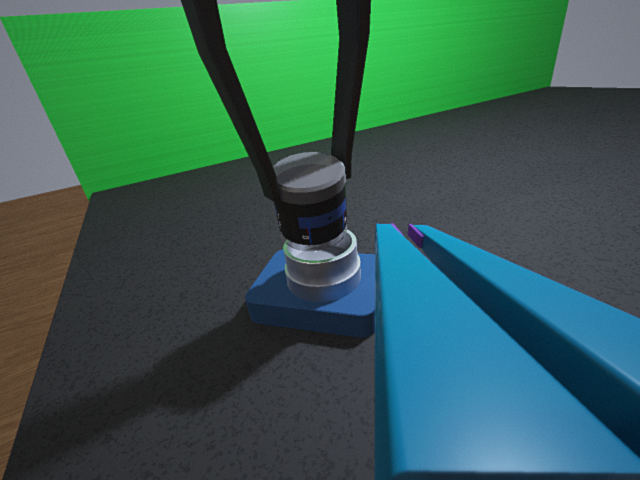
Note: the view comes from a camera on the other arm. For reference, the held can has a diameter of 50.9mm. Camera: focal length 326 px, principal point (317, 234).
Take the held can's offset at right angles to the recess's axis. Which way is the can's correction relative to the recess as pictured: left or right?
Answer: Right

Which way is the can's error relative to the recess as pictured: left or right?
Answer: Left

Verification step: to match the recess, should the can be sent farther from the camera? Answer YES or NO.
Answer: YES

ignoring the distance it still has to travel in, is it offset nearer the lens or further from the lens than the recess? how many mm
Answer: nearer the lens, 5.2 mm

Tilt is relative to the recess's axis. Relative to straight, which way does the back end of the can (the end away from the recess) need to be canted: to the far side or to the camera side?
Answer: Far side
